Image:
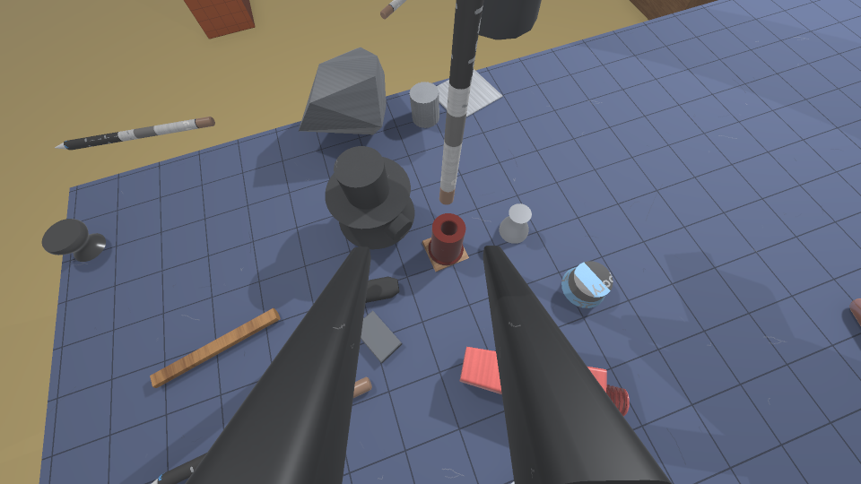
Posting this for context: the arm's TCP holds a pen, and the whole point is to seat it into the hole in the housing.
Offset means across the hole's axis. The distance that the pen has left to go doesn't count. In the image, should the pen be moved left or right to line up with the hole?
Right
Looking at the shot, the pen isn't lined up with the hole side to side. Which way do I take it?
Right
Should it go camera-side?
Yes.
